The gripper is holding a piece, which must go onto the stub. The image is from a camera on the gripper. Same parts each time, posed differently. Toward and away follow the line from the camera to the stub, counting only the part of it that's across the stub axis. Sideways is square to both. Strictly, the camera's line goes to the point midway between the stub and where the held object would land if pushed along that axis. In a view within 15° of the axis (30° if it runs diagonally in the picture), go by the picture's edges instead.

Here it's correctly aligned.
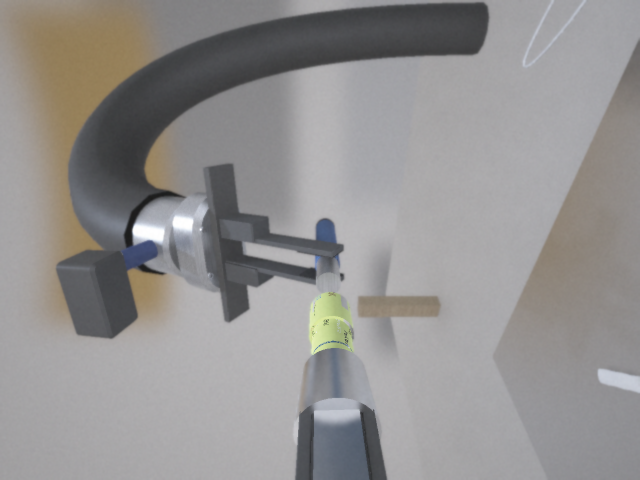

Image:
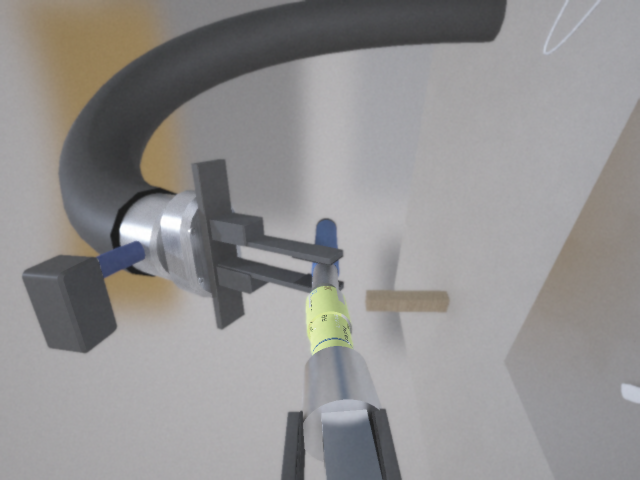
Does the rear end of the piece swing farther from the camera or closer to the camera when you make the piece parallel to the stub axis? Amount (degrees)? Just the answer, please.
closer, 2 deg
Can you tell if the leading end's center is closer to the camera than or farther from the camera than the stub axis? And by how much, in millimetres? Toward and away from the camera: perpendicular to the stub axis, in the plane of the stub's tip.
0 mm
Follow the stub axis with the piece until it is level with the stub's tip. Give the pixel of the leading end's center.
(325, 295)

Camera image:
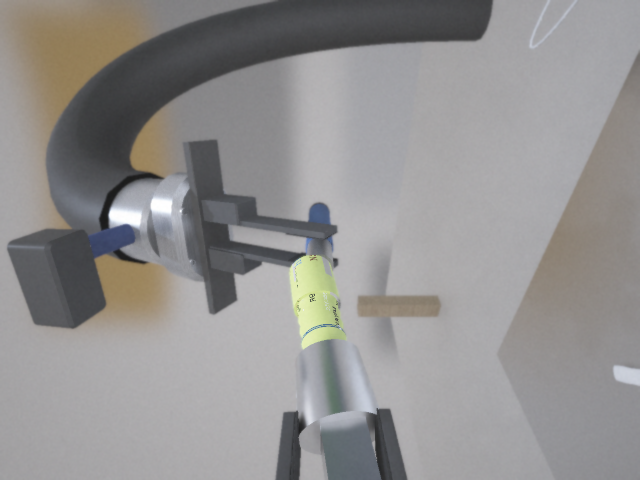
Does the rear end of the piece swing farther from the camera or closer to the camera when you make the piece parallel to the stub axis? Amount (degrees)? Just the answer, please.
closer, 18 deg
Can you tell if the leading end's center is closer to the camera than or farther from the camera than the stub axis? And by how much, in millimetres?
closer, 4 mm
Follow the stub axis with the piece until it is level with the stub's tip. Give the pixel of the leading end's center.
(311, 258)

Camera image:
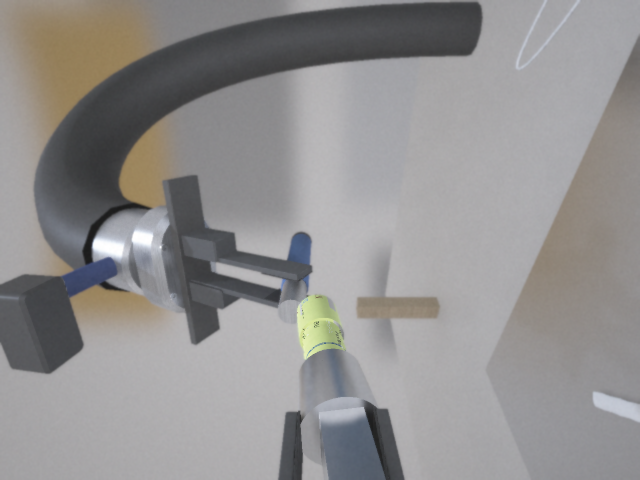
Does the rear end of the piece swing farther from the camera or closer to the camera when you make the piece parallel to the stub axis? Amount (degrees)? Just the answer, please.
farther, 2 deg
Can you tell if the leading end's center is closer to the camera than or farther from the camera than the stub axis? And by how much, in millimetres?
closer, 5 mm
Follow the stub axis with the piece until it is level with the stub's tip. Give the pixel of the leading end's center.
(316, 305)

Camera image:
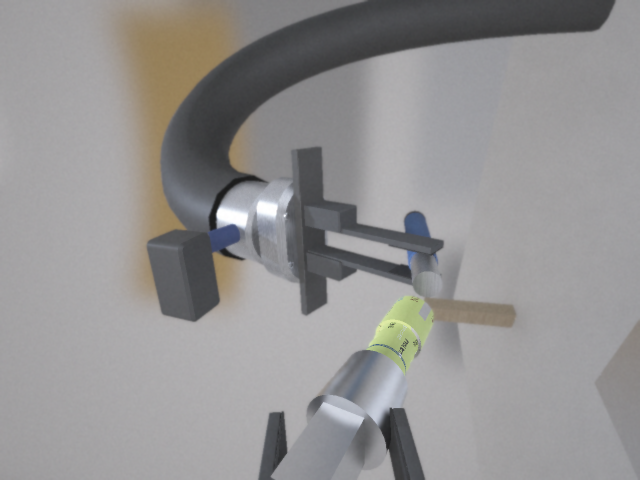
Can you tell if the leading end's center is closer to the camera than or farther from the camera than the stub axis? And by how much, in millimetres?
farther, 7 mm
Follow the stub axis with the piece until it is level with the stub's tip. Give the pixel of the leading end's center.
(411, 299)

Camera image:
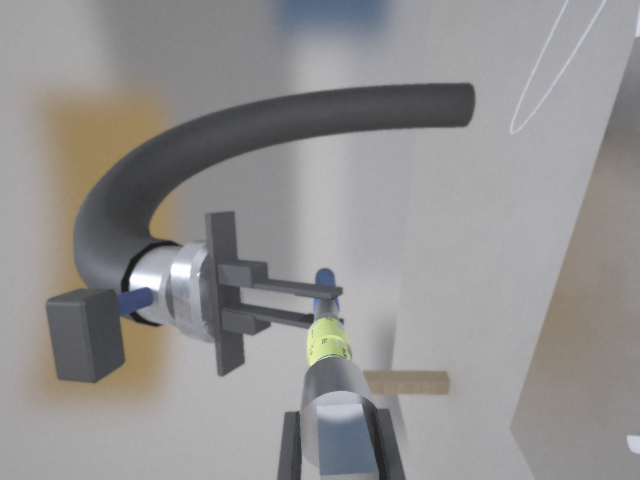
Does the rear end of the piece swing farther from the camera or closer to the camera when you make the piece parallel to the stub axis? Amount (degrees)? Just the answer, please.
0 deg
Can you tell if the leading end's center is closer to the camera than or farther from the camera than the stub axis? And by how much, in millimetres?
0 mm
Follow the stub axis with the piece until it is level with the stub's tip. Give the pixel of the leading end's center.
(326, 324)

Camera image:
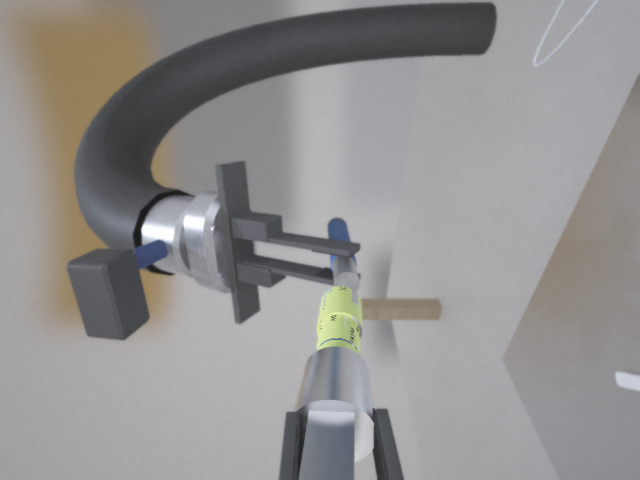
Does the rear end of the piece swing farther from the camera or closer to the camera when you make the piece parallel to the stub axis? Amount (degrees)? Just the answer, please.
closer, 2 deg
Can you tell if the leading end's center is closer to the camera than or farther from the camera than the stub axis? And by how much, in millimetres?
closer, 1 mm
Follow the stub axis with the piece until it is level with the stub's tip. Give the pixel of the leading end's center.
(338, 282)

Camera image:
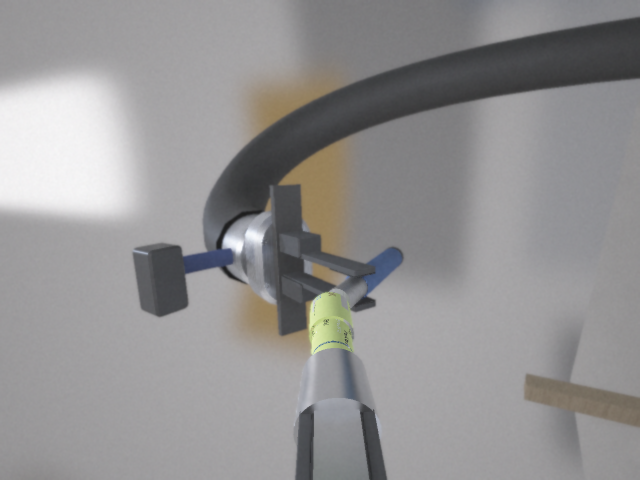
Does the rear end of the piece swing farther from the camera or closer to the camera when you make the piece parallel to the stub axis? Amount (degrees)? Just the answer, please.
farther, 14 deg
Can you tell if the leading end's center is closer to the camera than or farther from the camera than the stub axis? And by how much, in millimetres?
closer, 2 mm
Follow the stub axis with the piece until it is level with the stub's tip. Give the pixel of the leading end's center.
(341, 300)
